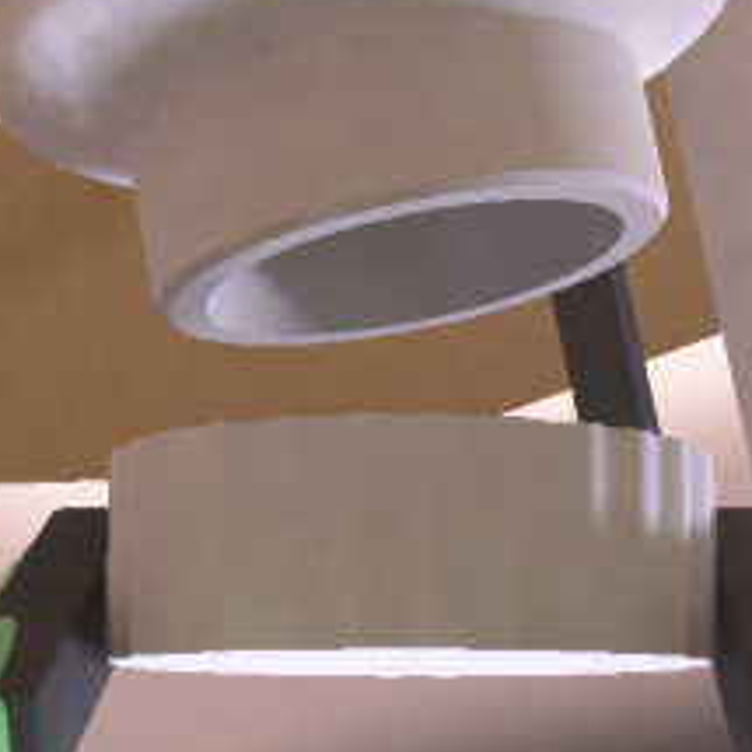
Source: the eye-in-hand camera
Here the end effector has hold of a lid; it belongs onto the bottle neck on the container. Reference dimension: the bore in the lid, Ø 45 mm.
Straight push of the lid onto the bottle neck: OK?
No. Swing the lid's back end 12° right, pivoting on its leading end. Move the lid 3.6 mm right and 2.2 mm to the near side. Then guide it straight on.

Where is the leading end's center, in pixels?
(413, 463)

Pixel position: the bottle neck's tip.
(417, 272)

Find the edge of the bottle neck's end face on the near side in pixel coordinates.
(405, 202)

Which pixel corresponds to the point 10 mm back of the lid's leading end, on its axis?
(413, 580)

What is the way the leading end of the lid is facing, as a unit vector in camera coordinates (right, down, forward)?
[0.00, -1.00, 0.09]

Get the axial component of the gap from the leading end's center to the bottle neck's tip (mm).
15.7

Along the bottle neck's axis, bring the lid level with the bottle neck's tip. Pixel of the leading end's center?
(377, 287)

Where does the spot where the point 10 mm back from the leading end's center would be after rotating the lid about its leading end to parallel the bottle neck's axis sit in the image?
(437, 578)

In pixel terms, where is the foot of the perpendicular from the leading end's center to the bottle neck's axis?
(454, 451)

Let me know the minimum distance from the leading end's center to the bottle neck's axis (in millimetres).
4.2
